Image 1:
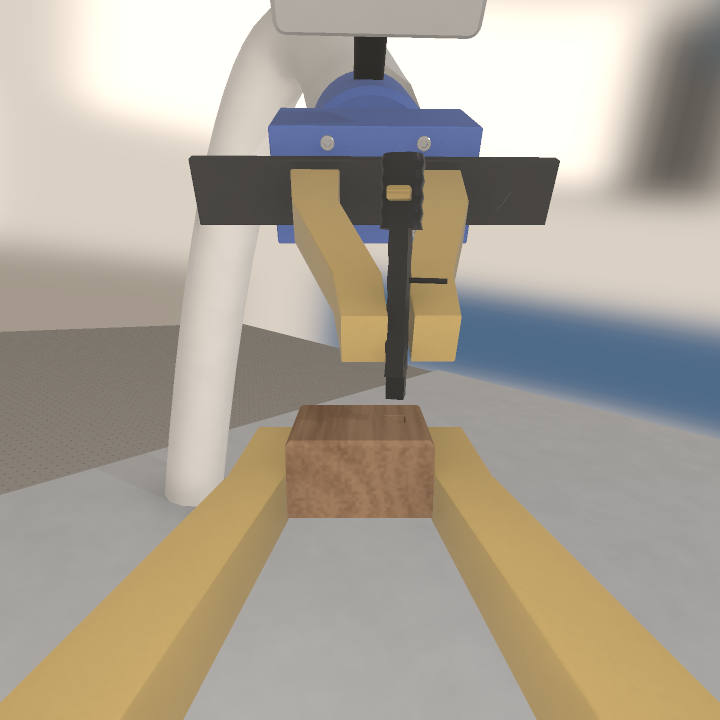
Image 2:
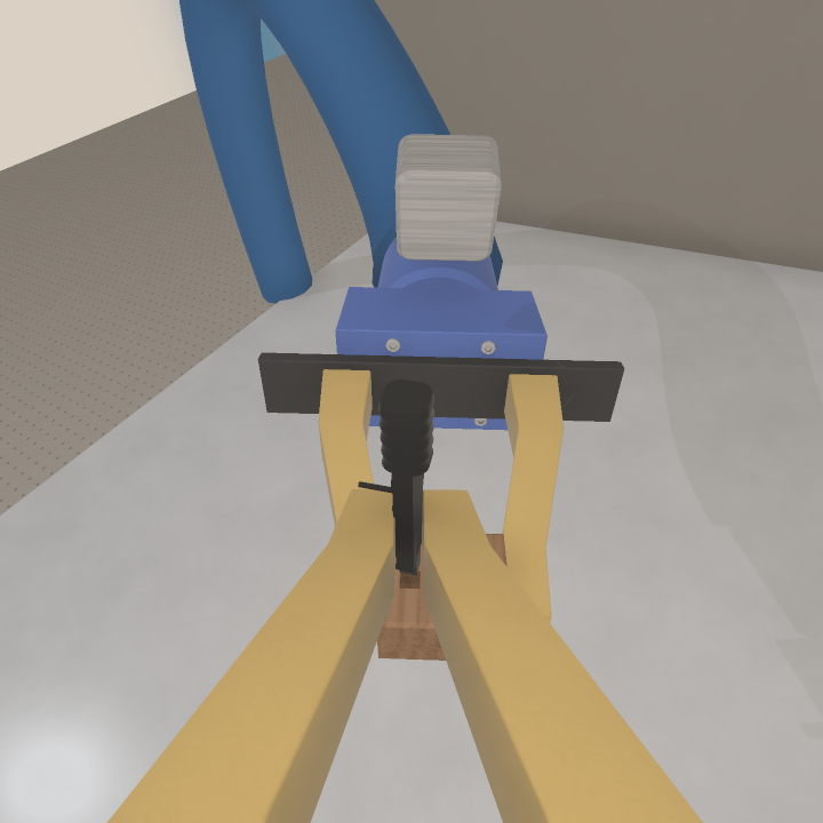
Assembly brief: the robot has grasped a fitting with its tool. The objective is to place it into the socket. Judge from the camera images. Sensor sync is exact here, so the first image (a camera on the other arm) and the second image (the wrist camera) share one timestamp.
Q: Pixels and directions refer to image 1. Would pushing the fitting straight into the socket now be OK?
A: Not yet. Turn the fitting 11° counterclockwise, as seen from its rear end. Then push it straight in.

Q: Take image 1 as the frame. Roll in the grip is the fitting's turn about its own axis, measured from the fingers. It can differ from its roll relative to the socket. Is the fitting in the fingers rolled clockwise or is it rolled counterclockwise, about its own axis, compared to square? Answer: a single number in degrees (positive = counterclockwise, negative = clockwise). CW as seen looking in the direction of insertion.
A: -13
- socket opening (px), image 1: x=395, y=418
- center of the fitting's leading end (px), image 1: x=395, y=397
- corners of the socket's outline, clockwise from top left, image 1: x=384, y=415, x=404, y=415, x=405, y=422, x=385, y=422
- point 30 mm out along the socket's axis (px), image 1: x=397, y=280
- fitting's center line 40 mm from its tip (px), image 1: x=402, y=203
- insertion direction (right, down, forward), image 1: [0.00, 0.98, 0.22]
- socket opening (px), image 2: x=410, y=579
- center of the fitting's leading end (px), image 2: x=410, y=566
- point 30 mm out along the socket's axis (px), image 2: x=410, y=493
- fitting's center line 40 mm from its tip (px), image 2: x=407, y=436
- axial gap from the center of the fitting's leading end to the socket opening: 5 mm
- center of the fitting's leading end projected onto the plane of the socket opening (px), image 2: x=410, y=578
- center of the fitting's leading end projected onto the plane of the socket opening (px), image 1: x=395, y=419

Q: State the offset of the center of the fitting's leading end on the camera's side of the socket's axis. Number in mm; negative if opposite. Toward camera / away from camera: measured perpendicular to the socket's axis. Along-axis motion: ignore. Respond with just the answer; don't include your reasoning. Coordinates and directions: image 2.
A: 0
